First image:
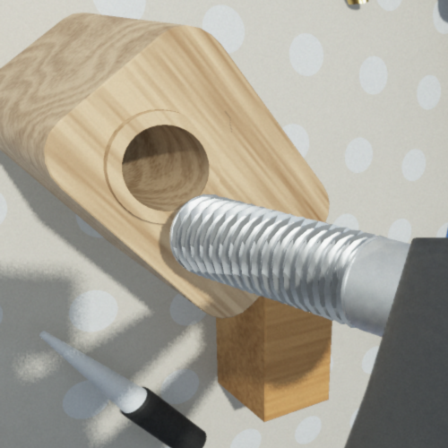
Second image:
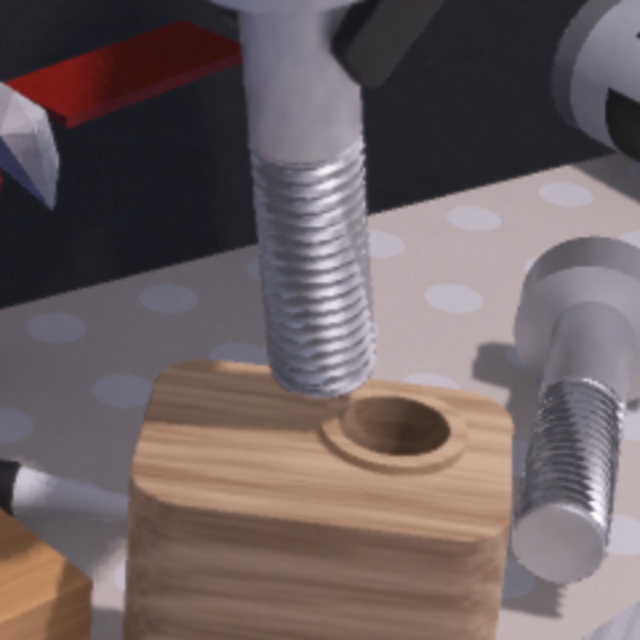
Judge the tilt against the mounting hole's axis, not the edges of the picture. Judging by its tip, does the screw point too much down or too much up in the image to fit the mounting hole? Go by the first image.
down
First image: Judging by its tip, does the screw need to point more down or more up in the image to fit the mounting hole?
up
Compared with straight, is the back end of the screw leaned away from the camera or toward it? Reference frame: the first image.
Away from the camera
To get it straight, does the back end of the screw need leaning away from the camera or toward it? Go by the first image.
Toward the camera
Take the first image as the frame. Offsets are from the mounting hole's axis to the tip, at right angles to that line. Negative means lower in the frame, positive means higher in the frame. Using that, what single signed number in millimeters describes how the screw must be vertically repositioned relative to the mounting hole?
+10 mm
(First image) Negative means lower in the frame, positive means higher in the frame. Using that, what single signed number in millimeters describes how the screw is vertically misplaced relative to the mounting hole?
-10 mm
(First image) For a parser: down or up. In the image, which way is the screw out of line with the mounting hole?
down
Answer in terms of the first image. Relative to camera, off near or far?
Far
